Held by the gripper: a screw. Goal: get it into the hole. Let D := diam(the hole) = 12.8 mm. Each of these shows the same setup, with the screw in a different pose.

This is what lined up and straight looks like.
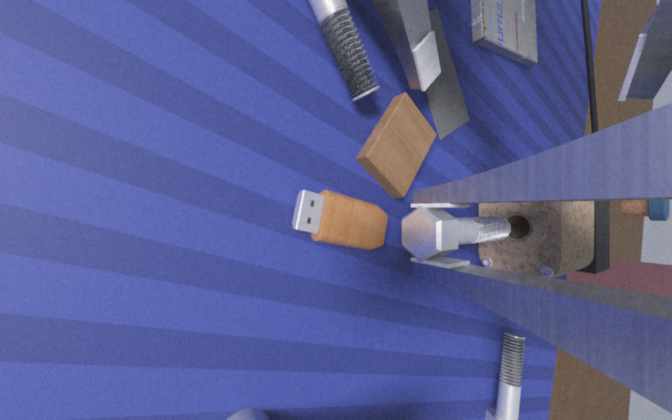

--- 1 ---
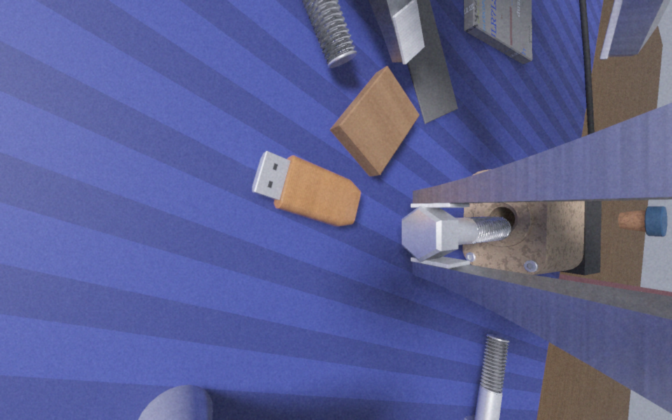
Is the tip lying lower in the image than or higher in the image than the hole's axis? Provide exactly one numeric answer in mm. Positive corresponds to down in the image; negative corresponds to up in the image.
4.7

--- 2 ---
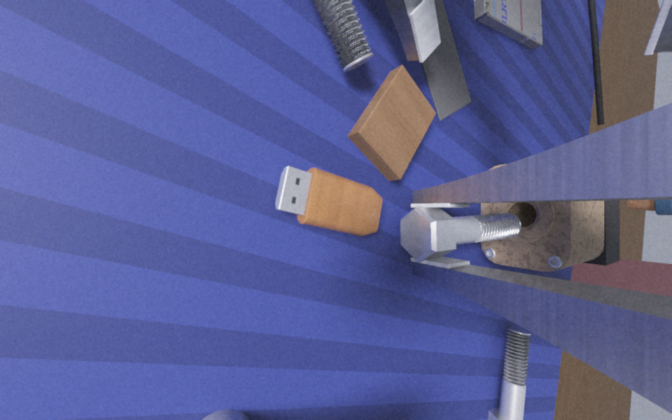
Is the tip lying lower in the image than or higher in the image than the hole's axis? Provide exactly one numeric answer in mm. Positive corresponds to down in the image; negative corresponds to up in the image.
5.1
